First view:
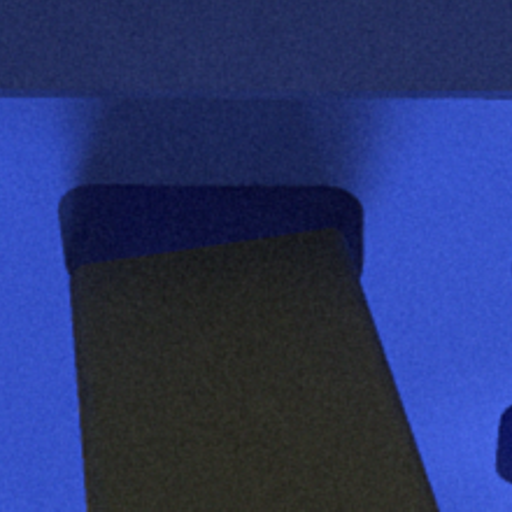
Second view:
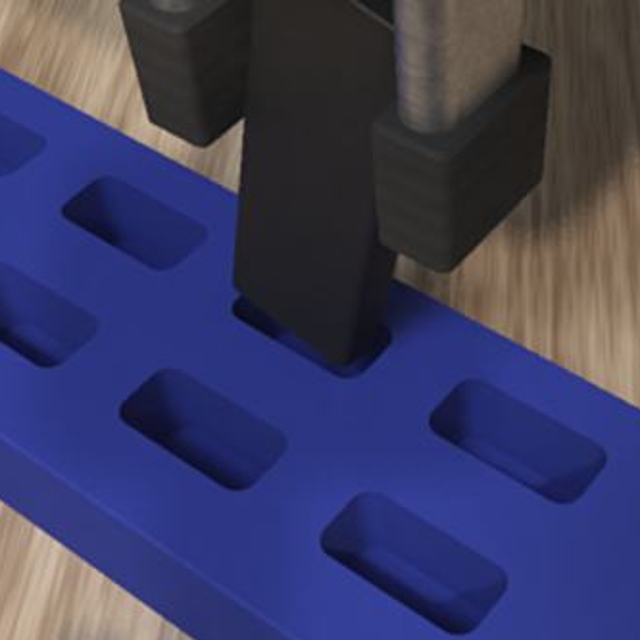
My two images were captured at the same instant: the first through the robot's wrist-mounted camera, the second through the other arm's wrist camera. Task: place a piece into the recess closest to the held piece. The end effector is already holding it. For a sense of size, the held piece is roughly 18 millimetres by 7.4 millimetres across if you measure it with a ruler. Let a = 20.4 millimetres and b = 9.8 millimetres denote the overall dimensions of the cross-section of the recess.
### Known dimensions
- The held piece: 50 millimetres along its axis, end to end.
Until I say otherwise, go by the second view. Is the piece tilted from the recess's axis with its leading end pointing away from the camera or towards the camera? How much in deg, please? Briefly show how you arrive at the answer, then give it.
Leading end at [304, 310]
30 mm back along its center line: [333, 134]
If it were straight, that would be at [275, 107]
The difference has a component of 27.8 px towards the camera
At about 6.52 px/mm, that's 27.8 / 6.52 = 4.3 mm
Its rear end leans asin(4.3 / 30) = 8° that way, so its leading end points away from the camera
Final answer: 8 degrees away

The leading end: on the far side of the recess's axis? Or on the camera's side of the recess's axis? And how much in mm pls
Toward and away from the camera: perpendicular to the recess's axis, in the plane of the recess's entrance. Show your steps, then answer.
The second view: leading end at [304, 310], recess at [311, 322]
The first view: leading end at [211, 287], recess at [212, 240]
Let g be the gap along the axis, d the offset away from the second view's camera, and s the offset to the right in the second view
s ≈ -0.6 mm
In the second view it looks 1.6 mm out along the axis: 0.67 g + 0.74 d = 1.6
In the first view it looks 3.0 mm out along the axis: 0.68 g - 0.44 d - 0.58 s = 3.0
Solving: g = 3.3 mm, d = -0.9 mm
Final answer: 0.9 mm to the camera's side

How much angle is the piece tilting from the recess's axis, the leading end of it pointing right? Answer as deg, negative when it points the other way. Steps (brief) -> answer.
Leading end at [304, 310]
30 mm back along its center line: [333, 134]
If it were straight, that would be at [275, 107]
The difference has a component of 52.5 px right
At about 10.02 px/mm, that's 52.5 / 10.02 = 5.2 mm
Its rear end leans asin(5.2 / 30) = 10° that way, so its leading end points left
Final answer: -10

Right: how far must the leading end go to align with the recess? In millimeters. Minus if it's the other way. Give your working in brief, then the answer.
Leading end at [304, 310], recess at [311, 322]
Gap along the axis ≈ 3.3 mm
Pushed straight in, it lands at [307, 328]
Its miss has a component of 5.1 px left
Scale that way ≈ 8.15 px/mm
Offset = 5.1 / 8.15 = 0.6 mm
Final answer: +0.6

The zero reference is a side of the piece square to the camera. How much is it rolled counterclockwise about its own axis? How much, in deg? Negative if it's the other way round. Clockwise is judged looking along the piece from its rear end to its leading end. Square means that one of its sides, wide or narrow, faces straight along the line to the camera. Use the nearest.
-32
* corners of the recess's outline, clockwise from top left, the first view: [53, 183], [364, 185], [363, 295], [68, 292]
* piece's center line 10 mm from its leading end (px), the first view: [235, 404]
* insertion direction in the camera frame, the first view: [0.02, -0.51, 0.86]
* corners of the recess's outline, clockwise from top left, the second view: [223, 310], [274, 264], [401, 334], [351, 385]
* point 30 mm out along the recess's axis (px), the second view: [284, 127]
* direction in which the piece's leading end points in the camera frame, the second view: [-0.18, 0.47, 0.86]
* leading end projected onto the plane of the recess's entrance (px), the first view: [214, 252]
